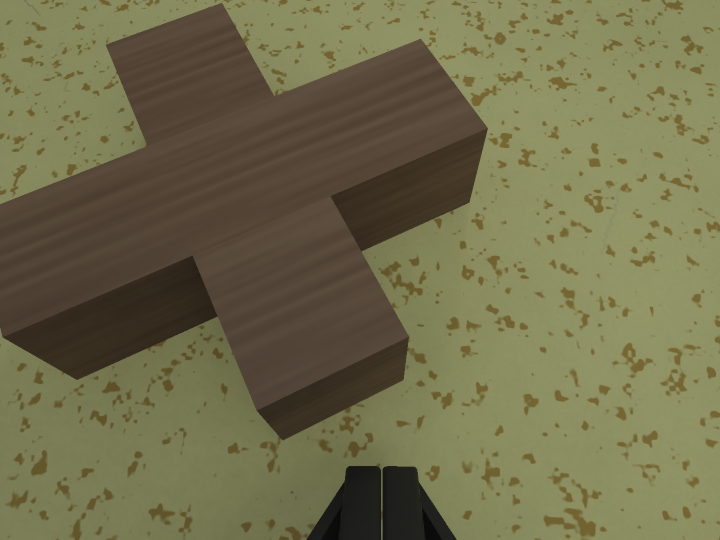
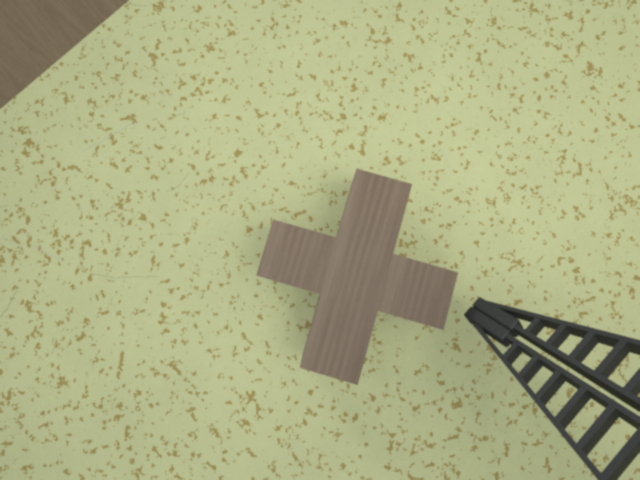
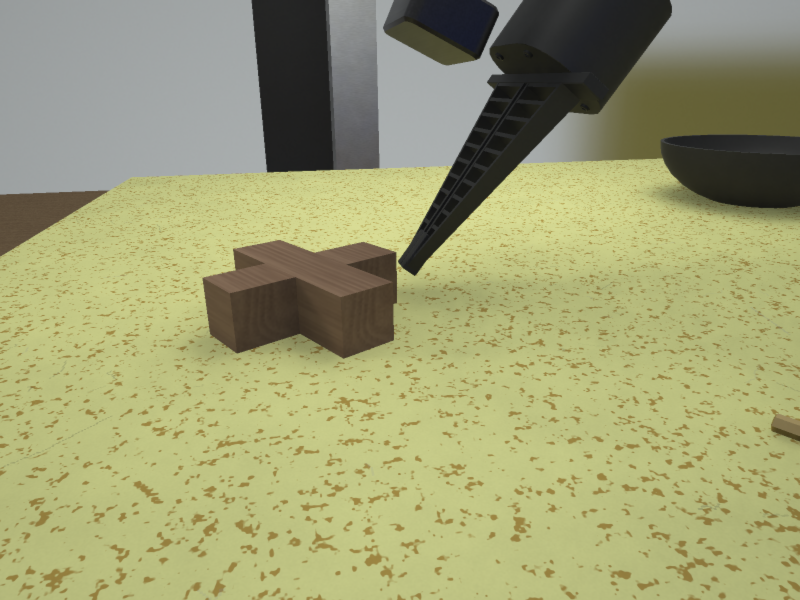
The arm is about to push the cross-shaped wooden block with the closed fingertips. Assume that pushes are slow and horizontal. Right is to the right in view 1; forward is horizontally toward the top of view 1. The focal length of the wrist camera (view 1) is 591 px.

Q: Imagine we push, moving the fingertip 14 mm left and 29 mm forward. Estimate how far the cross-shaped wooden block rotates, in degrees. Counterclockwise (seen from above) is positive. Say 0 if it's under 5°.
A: 0
